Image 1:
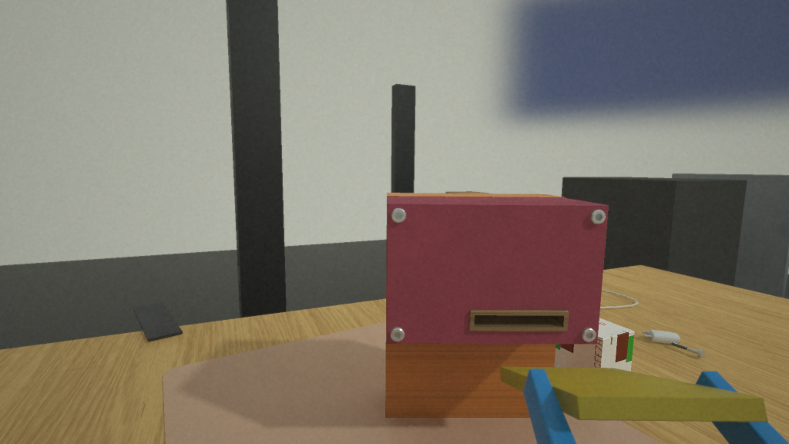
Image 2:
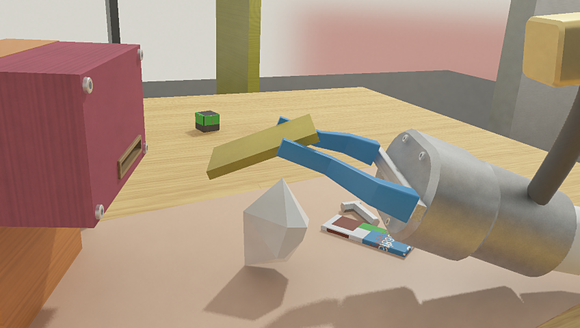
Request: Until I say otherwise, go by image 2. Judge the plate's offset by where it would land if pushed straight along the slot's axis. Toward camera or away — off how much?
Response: 0.8 mm away from the camera.

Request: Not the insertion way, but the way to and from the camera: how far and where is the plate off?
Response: 0.8 mm too far from the camera

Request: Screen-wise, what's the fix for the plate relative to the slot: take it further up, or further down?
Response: Take it further up on the screen.

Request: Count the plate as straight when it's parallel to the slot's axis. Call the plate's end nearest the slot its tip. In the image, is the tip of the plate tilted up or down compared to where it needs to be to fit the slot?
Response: down

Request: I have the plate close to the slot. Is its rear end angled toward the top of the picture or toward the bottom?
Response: Top

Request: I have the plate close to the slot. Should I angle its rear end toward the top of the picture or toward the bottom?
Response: Bottom

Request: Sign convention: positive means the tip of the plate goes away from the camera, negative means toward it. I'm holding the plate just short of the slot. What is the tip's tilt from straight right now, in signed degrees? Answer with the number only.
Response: 8

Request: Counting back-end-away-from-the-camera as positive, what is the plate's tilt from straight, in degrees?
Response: -8 degrees
